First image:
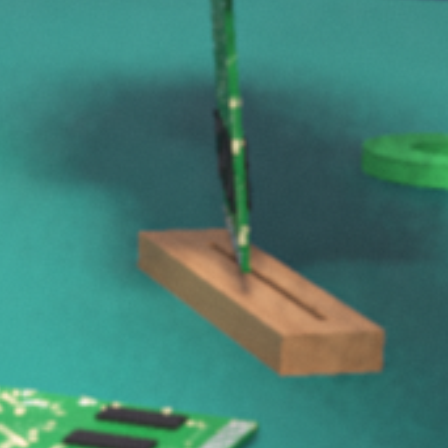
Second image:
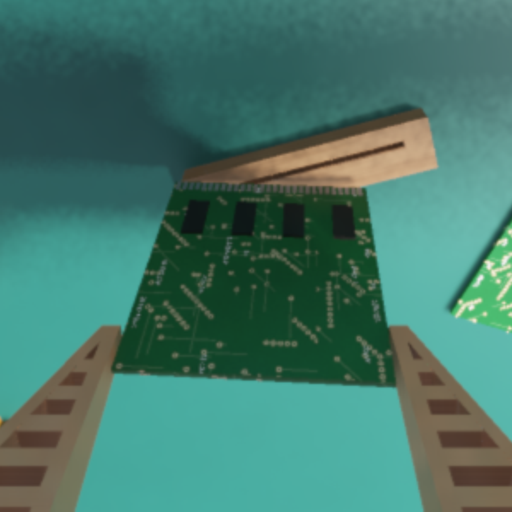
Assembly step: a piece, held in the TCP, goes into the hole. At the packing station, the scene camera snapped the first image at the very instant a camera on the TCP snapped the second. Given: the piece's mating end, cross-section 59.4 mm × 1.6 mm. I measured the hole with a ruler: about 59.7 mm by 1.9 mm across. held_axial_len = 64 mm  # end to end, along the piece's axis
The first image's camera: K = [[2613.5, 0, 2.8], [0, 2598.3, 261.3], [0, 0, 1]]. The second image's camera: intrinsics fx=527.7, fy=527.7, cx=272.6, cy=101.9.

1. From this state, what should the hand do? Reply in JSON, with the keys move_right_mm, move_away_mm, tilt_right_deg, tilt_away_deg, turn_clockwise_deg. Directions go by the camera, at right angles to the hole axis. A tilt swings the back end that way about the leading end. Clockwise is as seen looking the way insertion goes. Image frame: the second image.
{"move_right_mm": 12.9, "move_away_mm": -3.7, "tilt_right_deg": 4, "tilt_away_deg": -6, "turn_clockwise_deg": -17}
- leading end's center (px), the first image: (237, 244)
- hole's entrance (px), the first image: (264, 278)
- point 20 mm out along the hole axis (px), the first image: (270, 171)
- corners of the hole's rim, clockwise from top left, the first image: (207, 243), (216, 242), (329, 318), (318, 318)
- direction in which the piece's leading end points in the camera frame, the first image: [0.08, 0.98, 0.17]
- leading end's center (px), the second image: (270, 186)
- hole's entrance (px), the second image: (310, 168)
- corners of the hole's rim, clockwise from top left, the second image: (221, 188), (401, 142), (402, 147), (223, 193)
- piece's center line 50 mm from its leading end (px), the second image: (257, 322)
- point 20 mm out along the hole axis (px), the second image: (314, 204)
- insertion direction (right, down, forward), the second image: [0.00, -0.39, 0.92]
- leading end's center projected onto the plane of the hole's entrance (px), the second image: (270, 180)
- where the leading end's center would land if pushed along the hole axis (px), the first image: (236, 261)

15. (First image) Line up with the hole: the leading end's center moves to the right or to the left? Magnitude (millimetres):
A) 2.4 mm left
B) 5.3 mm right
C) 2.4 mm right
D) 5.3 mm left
B

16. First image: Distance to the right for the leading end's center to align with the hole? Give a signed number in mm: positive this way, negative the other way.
5.3
